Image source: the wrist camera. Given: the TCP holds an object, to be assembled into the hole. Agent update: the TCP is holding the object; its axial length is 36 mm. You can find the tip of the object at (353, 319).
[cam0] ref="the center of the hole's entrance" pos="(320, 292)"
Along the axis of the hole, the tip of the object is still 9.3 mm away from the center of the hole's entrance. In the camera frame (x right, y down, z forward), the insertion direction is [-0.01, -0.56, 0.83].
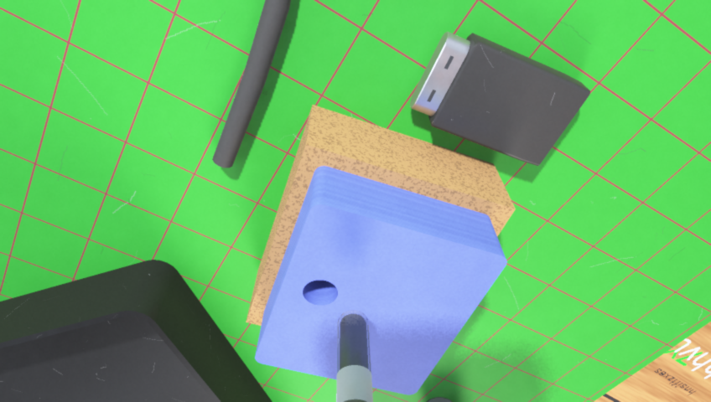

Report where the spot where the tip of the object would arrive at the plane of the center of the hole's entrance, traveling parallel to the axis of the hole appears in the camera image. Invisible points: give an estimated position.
(352, 294)

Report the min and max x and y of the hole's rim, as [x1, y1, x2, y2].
[302, 279, 337, 305]

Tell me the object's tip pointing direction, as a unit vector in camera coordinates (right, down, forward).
[-0.02, -0.56, 0.83]

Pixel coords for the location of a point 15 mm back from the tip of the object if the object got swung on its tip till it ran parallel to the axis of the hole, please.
(353, 367)

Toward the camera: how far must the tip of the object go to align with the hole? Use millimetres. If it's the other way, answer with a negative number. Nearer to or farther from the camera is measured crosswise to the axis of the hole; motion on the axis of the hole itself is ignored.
0.1

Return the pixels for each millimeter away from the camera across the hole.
2.6
